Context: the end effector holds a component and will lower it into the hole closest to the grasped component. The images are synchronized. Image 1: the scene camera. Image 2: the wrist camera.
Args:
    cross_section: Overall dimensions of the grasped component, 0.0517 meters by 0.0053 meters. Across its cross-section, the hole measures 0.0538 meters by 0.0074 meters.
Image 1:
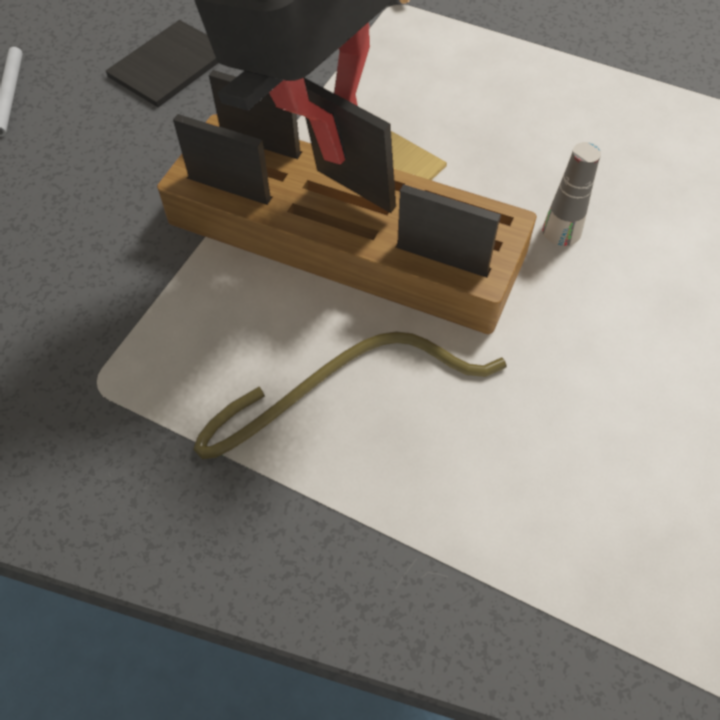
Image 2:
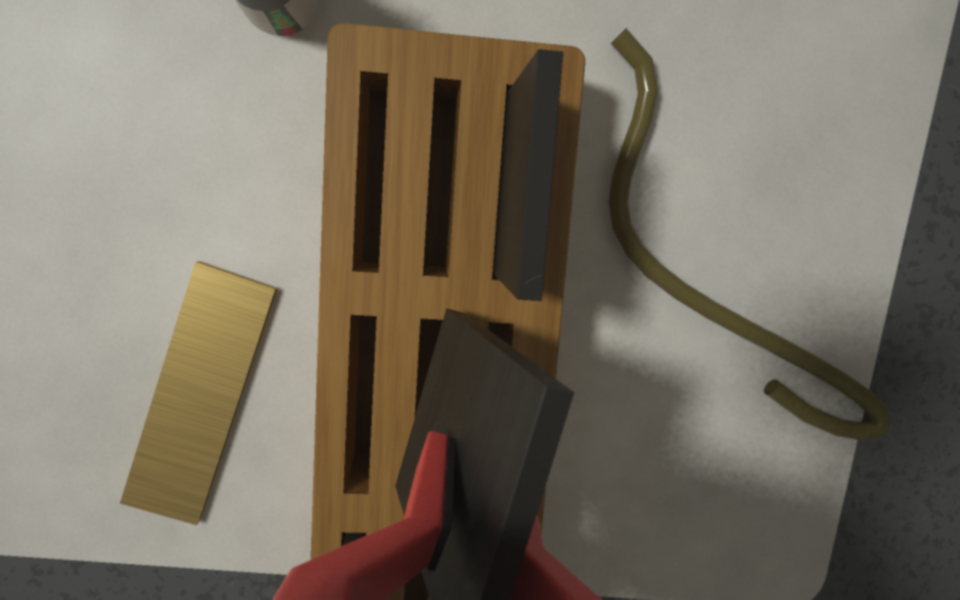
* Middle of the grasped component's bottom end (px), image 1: [356, 188]
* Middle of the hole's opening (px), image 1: [346, 197]
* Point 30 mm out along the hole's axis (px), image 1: [345, 158]
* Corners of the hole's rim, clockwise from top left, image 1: [307, 179], [392, 206], [387, 215], [301, 188]
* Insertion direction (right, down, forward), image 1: [0.01, 0.52, 0.85]
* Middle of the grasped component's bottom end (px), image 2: [429, 399]
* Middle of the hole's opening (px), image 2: [427, 409]
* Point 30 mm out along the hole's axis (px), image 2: [427, 449]
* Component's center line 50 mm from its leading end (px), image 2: [477, 479]
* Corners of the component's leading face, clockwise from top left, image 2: [446, 307], [464, 312], [413, 488], [394, 485]
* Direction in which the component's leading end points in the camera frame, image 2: [-0.27, -0.16, 0.95]
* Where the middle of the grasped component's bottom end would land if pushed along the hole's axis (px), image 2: [429, 389]
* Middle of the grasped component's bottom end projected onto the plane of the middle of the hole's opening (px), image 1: [356, 200]

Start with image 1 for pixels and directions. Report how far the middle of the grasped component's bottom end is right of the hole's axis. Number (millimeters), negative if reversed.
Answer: 5.4

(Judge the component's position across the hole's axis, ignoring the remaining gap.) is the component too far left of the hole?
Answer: no

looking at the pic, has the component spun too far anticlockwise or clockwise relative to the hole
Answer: clockwise

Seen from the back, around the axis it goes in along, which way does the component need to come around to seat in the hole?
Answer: Counterclockwise

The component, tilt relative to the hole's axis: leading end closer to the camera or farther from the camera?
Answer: Farther

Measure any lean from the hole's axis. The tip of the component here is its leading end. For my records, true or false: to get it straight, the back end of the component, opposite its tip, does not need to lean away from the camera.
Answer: False

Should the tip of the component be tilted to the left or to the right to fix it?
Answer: The tip should be tilted to the left.

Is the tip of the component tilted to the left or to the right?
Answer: The tip is tilted to the right.

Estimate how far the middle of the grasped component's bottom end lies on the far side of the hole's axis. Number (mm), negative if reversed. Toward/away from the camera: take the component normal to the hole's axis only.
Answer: -2.6

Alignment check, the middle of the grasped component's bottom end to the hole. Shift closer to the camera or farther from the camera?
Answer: Farther

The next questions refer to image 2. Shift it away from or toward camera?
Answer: Away

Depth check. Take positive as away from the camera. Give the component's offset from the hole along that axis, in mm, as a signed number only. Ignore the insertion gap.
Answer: -6.0

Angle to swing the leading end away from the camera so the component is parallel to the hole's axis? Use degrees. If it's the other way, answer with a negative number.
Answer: 0.5

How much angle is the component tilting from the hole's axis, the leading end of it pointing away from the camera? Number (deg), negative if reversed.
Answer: -0.5

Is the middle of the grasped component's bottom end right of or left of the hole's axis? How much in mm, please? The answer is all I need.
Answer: Right, 0.5 mm
